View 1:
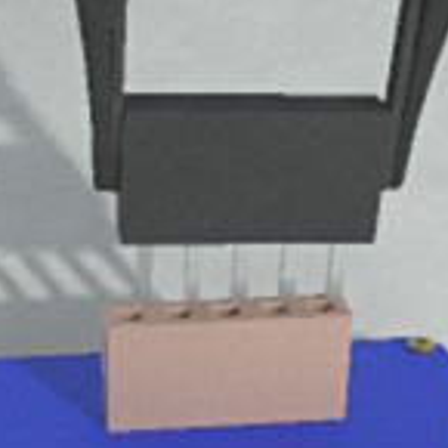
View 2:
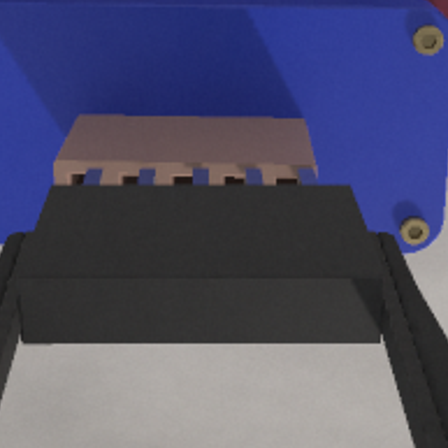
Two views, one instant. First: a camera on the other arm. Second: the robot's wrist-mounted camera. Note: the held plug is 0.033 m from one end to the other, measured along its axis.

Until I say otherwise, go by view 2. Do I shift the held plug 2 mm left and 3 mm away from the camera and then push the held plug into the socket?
No. Swing the held plug's tail end 2° left, pivoting on its leading end. Then make that move, and guide it straight in.

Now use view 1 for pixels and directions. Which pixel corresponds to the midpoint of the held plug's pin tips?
[238, 297]

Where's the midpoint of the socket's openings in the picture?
[226, 309]

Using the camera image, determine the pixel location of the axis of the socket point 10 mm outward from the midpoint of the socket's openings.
[227, 253]

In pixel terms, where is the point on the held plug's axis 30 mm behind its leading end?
[253, 123]

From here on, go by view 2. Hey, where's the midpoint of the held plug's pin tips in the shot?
[200, 175]

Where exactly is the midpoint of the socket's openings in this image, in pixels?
[184, 188]

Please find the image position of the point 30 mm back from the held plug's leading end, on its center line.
[201, 292]

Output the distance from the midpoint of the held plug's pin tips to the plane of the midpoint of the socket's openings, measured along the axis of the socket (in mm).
1 mm

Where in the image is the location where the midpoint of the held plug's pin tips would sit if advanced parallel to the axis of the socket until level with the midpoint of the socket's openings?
[200, 172]

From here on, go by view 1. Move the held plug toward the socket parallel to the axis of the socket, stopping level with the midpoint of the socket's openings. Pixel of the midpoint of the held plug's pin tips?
[238, 302]
